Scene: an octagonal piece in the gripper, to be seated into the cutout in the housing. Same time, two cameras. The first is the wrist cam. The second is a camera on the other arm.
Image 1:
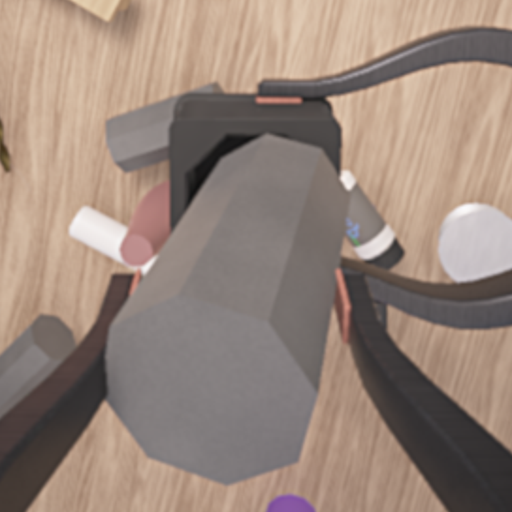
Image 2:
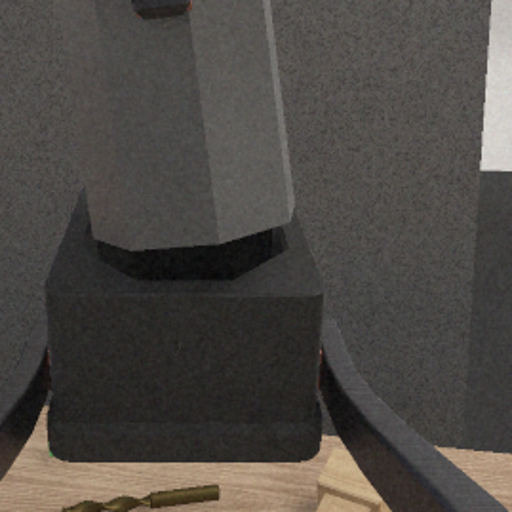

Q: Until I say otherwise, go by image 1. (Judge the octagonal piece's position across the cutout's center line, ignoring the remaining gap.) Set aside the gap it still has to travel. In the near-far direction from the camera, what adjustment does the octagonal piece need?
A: Move it farther from the camera.
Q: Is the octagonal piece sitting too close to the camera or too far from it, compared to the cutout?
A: Too close
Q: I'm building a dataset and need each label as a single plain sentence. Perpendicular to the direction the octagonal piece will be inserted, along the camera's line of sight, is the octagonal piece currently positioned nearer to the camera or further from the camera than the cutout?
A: It is positioned nearer to the camera.
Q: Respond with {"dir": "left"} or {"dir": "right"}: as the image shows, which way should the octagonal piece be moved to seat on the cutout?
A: {"dir": "left"}
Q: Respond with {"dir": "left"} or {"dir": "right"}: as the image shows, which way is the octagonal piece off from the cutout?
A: {"dir": "right"}
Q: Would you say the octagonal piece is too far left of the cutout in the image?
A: No
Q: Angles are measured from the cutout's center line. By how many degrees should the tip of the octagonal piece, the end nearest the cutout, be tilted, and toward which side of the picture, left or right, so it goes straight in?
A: 14.2° to the left
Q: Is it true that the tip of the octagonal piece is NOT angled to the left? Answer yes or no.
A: yes
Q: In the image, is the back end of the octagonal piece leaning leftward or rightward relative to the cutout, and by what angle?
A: Leftward, 14.2°
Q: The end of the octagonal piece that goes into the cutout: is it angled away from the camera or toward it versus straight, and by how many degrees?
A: Toward the camera, 6.1°
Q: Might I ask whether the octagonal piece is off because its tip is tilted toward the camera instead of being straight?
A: Yes
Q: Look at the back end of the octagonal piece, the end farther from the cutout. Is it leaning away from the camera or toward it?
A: Away
